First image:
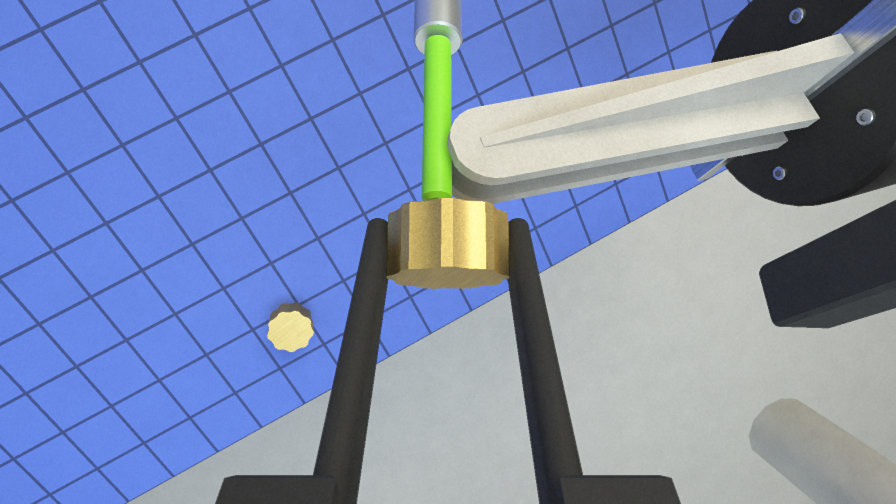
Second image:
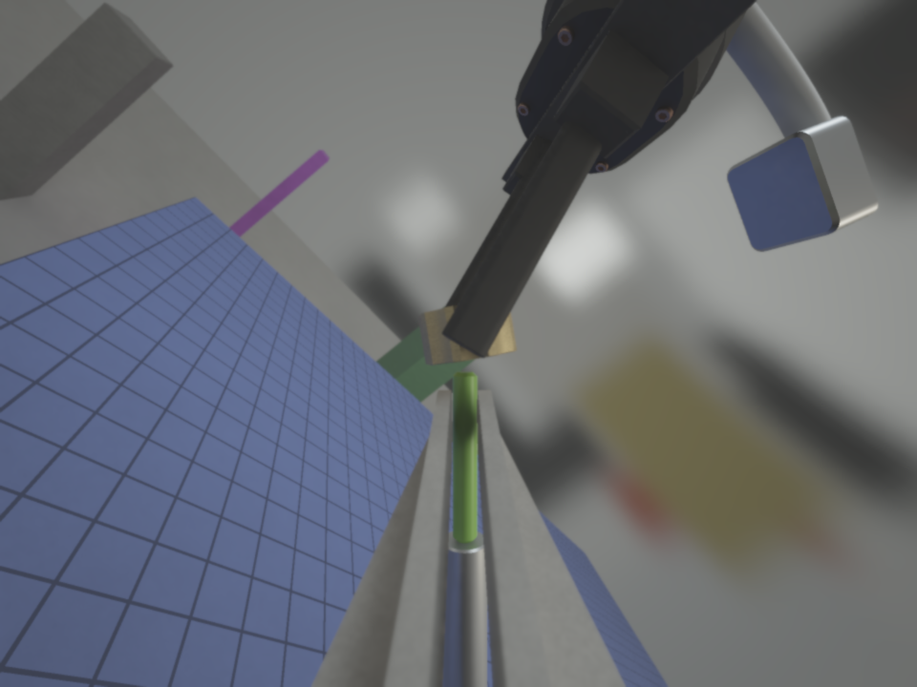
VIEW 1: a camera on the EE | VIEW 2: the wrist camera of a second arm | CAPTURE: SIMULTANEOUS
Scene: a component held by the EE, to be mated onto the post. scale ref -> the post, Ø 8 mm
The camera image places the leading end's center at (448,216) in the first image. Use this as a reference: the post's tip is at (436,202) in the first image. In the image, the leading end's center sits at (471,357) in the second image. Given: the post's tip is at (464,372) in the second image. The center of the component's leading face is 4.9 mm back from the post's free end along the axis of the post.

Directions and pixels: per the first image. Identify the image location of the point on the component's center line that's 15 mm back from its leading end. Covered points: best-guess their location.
(448,274)
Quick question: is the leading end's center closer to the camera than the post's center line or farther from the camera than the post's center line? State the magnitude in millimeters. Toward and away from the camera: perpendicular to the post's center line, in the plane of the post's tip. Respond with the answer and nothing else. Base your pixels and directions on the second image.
Closer, 3 mm
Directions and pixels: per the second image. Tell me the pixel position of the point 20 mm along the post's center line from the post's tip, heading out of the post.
(464,312)
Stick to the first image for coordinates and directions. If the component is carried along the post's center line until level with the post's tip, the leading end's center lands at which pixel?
(448,199)
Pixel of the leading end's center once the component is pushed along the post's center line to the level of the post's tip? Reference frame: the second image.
(471,372)
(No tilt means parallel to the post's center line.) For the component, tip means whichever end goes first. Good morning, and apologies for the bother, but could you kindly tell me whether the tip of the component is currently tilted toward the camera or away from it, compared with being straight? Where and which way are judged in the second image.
Away
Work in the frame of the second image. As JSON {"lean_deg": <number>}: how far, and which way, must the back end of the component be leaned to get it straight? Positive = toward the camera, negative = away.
{"lean_deg": -2}
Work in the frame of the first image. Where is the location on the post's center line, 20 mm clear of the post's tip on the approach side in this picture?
(436,274)
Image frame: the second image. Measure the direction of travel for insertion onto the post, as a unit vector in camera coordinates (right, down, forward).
[0.00, 1.00, -0.02]
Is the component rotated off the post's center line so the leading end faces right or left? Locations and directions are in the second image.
Right
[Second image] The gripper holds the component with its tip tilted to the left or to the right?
The tip is tilted to the right.
